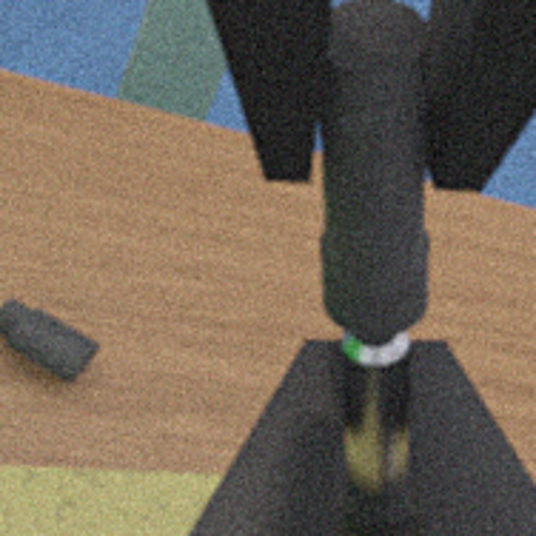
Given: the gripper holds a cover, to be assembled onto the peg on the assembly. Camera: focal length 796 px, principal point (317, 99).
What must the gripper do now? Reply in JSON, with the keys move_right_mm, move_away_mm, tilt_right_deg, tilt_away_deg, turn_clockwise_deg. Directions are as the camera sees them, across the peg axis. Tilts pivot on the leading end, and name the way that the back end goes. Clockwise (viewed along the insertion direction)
{"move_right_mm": -0.1, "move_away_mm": -0.2, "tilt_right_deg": 0, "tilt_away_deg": 0, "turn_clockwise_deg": 0}
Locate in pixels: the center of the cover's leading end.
(375, 301)
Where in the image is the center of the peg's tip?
(375, 331)
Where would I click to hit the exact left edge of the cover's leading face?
(322, 301)
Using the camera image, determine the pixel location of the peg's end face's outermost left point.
(351, 331)
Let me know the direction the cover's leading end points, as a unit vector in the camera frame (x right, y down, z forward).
[0.04, 0.89, 0.46]
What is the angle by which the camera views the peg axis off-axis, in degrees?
47 degrees
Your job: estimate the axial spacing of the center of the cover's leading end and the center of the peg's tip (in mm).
5.1 mm
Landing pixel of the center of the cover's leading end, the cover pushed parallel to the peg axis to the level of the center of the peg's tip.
(375, 330)
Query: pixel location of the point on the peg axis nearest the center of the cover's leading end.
(374, 302)
